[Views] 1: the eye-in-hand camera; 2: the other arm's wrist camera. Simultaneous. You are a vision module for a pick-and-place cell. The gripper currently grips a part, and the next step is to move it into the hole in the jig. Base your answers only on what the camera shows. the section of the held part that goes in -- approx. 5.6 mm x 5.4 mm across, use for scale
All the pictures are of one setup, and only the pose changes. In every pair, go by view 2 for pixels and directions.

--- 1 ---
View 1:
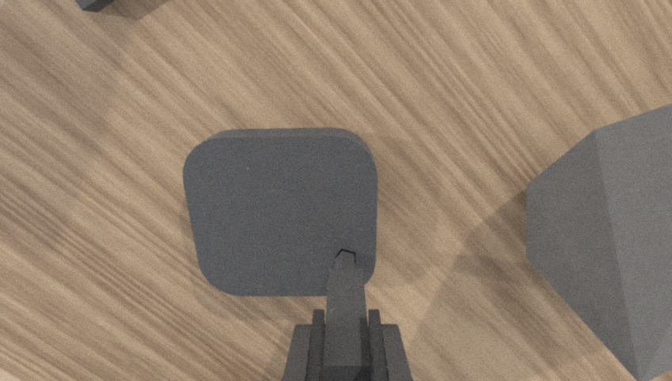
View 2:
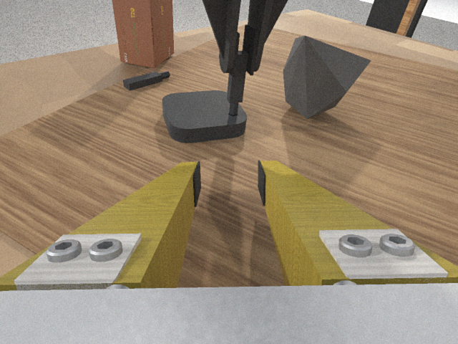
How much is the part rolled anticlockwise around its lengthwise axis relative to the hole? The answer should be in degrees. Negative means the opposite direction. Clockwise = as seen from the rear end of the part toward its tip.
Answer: 0

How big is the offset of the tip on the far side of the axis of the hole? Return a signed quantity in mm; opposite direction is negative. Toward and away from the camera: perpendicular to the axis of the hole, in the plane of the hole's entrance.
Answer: 0

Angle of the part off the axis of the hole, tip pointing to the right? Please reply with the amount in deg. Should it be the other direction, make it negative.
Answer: 0

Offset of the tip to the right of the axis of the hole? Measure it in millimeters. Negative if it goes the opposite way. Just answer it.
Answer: 0

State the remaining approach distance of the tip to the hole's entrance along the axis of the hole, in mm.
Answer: 0 mm

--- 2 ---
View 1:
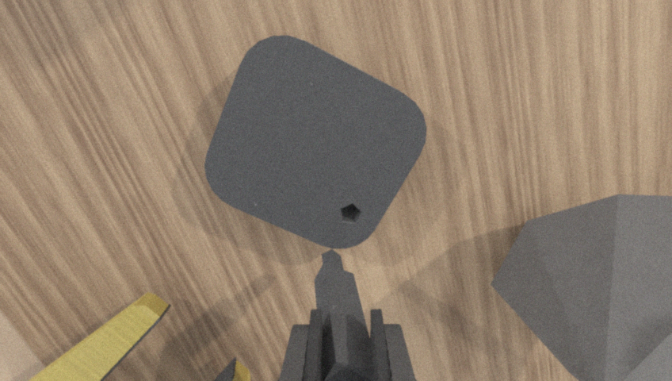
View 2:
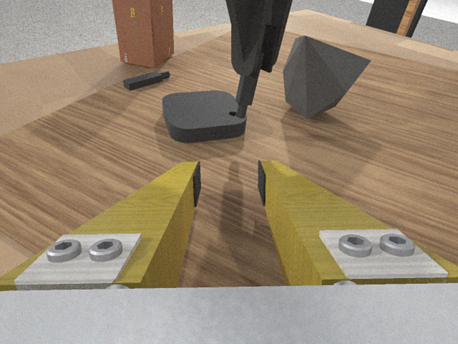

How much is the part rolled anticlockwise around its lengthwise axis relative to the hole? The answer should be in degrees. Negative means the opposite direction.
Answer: 0

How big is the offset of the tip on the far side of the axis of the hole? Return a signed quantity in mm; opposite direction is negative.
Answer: -12

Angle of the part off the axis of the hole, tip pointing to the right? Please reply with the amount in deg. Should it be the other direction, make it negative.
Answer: -5

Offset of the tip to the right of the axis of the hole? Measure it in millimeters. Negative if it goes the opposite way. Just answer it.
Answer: +5

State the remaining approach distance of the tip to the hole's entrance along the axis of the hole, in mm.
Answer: 5 mm
